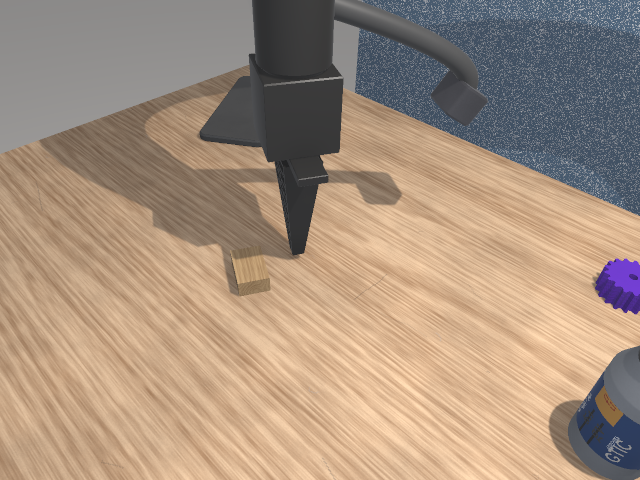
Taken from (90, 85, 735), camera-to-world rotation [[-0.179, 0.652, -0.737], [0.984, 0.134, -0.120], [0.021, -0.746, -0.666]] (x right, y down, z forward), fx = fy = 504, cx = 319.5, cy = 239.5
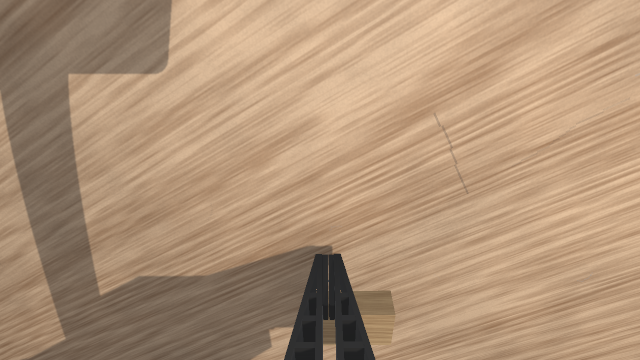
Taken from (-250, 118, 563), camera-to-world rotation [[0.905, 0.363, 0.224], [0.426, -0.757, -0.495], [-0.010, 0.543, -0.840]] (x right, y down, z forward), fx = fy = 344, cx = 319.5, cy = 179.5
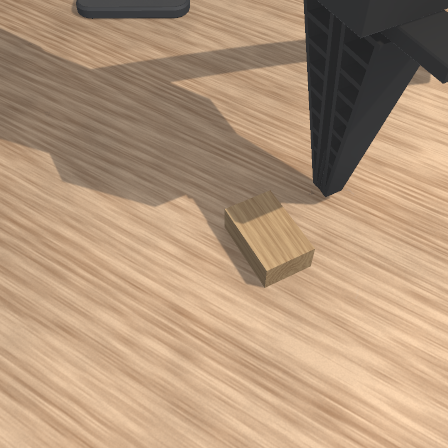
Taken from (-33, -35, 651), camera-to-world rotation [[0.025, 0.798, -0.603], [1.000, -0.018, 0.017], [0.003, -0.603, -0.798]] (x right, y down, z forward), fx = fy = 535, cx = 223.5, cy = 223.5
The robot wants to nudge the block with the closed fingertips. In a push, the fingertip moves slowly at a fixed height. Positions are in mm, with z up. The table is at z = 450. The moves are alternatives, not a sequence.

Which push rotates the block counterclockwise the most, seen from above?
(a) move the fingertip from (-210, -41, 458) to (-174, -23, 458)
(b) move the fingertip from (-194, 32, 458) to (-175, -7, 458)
(a)

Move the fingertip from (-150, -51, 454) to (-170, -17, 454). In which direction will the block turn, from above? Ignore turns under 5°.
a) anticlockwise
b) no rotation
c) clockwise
b

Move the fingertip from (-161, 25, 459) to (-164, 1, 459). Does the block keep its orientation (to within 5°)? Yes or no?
No
